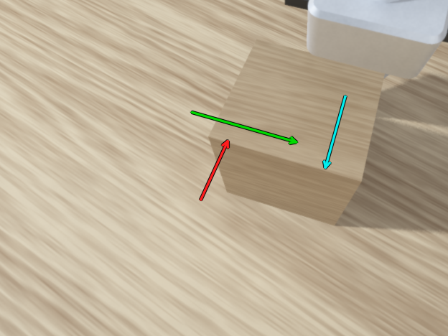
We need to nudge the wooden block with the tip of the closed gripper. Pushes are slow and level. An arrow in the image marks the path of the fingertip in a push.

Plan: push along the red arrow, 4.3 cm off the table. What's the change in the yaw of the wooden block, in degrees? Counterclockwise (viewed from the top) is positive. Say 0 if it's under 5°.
-17
